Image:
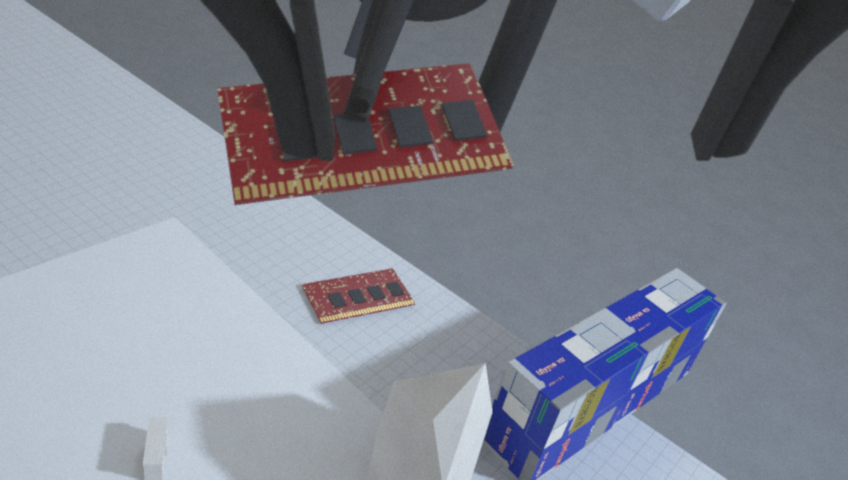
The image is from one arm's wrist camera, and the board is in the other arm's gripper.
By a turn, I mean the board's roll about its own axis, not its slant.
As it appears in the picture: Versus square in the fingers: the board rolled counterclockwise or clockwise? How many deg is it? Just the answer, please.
14° counterclockwise
